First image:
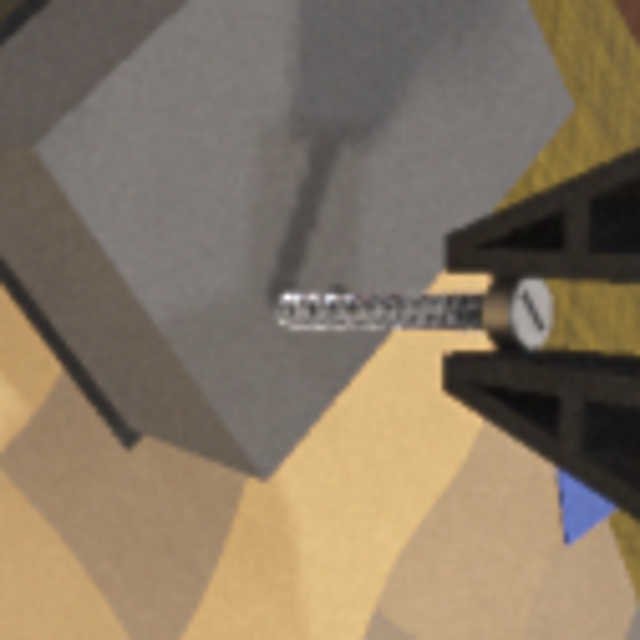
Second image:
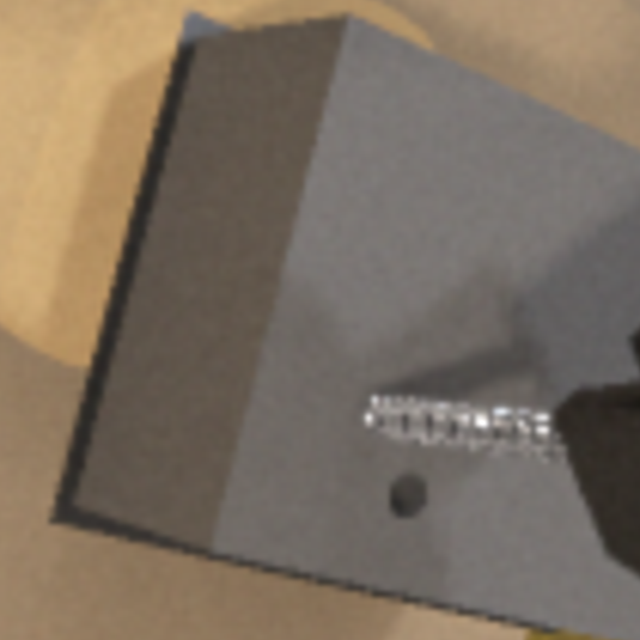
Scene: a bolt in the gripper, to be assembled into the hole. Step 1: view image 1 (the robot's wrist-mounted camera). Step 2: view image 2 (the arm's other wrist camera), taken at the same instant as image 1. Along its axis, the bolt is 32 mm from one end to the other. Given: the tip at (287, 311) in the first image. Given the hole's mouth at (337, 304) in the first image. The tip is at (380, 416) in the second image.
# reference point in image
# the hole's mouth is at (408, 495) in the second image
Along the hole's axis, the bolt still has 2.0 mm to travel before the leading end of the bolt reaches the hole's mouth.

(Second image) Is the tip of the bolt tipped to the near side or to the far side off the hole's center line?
near side

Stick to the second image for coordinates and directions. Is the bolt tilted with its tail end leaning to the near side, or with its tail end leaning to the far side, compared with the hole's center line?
far side

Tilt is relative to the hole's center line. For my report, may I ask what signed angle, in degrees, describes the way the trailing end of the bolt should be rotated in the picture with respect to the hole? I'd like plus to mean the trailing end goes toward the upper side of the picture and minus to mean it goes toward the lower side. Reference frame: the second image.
-3°

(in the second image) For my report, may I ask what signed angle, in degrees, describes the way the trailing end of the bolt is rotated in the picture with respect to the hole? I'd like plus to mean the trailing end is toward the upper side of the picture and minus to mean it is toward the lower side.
+3°

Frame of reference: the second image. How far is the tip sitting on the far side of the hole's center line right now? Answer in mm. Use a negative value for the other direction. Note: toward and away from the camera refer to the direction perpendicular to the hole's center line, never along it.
-6.7

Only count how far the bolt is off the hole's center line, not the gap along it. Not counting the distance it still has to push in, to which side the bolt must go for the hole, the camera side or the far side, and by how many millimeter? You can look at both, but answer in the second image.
To the far side, 6.7 mm.
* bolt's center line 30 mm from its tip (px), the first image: (513, 312)
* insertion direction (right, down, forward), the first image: [-0.61, -0.13, 0.78]
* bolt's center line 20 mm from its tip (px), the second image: (554, 437)
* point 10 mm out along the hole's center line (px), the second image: (475, 510)
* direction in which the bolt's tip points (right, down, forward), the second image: [-0.69, -0.07, 0.72]
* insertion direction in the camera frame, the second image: [-0.55, -0.08, 0.83]
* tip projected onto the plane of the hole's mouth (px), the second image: (367, 414)
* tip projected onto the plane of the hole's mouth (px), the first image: (275, 308)
